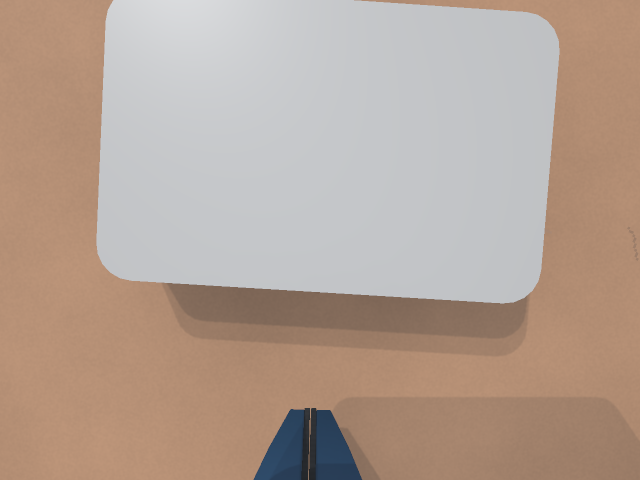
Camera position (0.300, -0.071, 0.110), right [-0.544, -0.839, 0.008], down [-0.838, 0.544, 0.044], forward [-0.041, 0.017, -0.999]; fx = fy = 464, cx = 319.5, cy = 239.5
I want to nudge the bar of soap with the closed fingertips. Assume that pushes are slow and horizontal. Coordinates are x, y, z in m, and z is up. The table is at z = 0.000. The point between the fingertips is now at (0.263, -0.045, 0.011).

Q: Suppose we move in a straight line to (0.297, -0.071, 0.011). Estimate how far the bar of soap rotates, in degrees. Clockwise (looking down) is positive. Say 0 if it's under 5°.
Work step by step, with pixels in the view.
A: The push goes from (309, 427) to (323, 230).
In the view, it goes mostly up.
The center of mass is at (325, 156).
The push's line passes through the center of mass.
Pushing up, through the center of mass, slides it with almost no turn.
Answer: 0

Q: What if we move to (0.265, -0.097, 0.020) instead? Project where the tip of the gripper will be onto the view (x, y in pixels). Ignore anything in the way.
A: (524, 297)
